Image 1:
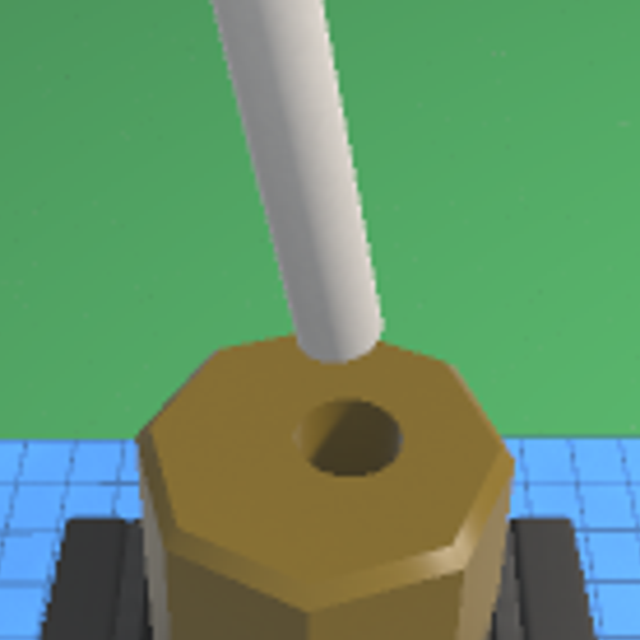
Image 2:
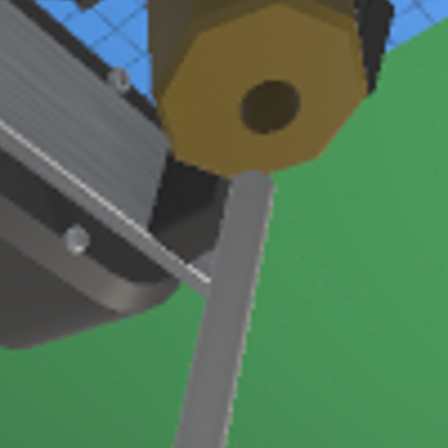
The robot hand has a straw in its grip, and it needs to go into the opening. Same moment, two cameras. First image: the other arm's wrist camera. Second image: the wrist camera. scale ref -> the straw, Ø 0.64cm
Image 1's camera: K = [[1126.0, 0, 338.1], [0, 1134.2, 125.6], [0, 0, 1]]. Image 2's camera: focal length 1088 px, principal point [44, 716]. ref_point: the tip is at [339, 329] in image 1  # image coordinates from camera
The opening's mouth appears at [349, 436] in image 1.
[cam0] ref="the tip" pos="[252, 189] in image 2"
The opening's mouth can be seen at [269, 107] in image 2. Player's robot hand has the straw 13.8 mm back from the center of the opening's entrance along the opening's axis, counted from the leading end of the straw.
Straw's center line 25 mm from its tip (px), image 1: [275, 41]
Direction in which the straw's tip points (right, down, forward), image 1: [0.15, 0.80, 0.59]
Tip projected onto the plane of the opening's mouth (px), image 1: [334, 468]
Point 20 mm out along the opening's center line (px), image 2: [280, 211]
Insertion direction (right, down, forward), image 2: [0.00, -0.93, 0.37]
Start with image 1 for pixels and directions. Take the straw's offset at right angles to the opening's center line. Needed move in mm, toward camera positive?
-3.5 mm
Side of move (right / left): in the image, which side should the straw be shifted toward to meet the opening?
Right
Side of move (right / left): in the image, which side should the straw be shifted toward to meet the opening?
Right
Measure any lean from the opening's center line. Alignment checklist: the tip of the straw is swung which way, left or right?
right
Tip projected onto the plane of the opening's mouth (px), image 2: [245, 118]
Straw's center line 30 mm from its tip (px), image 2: [218, 352]
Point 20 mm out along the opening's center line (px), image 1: [356, 231]
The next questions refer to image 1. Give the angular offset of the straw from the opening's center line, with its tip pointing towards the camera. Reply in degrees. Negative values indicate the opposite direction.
-8
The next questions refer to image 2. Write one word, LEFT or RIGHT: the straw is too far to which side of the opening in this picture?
LEFT
